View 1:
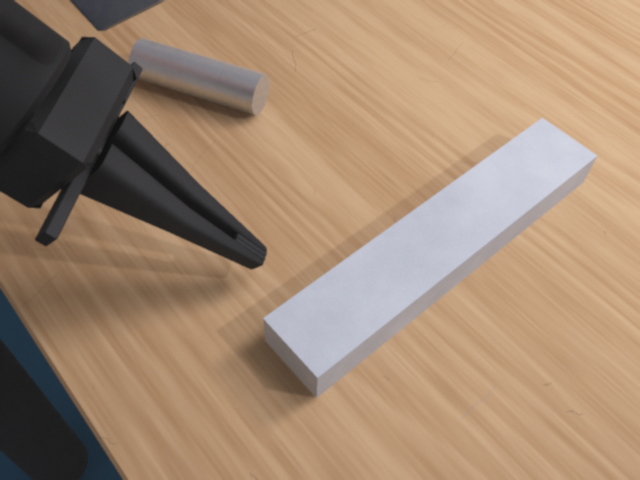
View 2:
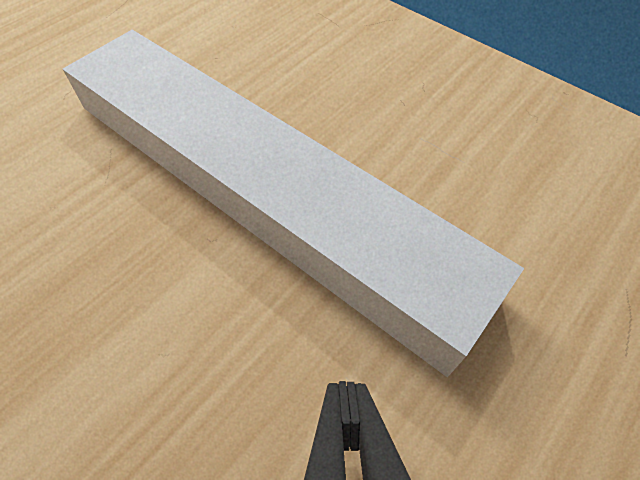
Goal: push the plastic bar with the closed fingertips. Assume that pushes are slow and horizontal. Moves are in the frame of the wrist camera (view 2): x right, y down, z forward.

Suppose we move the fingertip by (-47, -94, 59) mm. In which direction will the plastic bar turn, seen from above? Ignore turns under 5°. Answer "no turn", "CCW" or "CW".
no turn

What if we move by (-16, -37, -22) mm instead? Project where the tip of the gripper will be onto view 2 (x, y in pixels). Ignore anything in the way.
(292, 289)
